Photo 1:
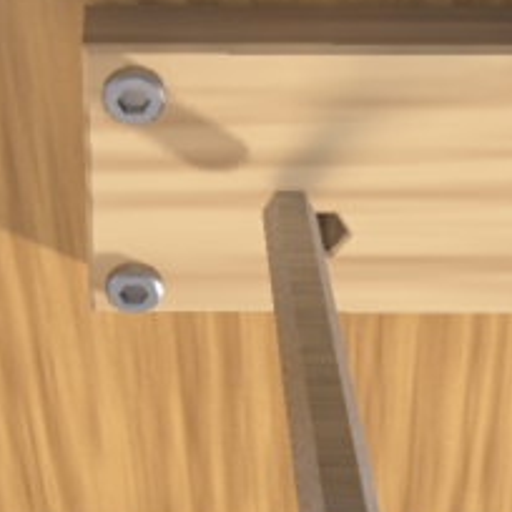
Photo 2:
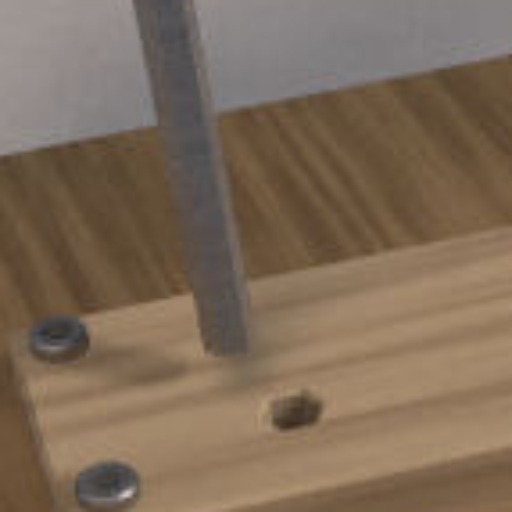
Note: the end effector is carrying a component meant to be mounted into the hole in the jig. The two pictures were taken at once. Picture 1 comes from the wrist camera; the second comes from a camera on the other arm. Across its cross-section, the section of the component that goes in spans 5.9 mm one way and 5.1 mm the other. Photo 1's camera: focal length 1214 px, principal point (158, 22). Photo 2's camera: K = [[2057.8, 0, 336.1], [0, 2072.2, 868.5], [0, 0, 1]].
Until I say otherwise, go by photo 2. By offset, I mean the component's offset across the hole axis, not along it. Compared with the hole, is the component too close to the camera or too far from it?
Too far

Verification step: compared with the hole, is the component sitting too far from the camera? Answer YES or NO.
YES

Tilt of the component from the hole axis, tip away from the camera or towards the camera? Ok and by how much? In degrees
towards, 13°

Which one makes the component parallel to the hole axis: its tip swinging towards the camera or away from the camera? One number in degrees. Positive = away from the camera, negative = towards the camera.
13

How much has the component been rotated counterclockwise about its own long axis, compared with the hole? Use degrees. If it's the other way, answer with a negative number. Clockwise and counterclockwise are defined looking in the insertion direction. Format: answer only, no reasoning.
0

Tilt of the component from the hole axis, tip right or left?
right

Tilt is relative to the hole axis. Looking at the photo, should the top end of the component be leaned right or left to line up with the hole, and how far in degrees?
Right, 5°

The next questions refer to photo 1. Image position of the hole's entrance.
(319, 234)

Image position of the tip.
(288, 210)

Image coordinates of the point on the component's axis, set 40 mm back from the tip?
(327, 440)

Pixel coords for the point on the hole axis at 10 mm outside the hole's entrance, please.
(330, 296)

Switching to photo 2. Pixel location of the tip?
(231, 348)

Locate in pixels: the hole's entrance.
(292, 408)

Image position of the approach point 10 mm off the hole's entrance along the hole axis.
(284, 327)

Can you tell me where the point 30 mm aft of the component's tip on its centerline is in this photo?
(174, 57)

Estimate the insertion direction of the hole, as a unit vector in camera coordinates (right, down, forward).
[0.06, 0.66, 0.75]

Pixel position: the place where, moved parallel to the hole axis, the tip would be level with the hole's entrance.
(235, 380)

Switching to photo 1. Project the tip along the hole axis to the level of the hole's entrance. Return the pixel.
(284, 186)

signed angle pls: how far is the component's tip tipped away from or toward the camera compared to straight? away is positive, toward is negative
+14°

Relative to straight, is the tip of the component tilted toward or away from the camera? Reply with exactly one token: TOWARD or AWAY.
AWAY
